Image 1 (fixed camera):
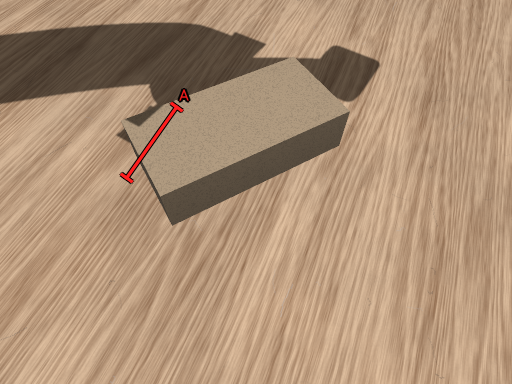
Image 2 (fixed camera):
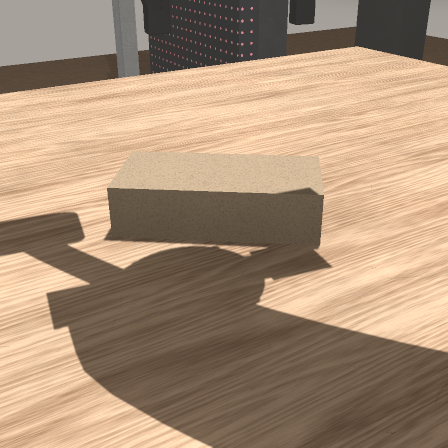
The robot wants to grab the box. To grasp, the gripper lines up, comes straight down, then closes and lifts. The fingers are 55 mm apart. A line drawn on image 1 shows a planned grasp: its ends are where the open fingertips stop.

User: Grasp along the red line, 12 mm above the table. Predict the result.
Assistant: It slips out as the fingers close.
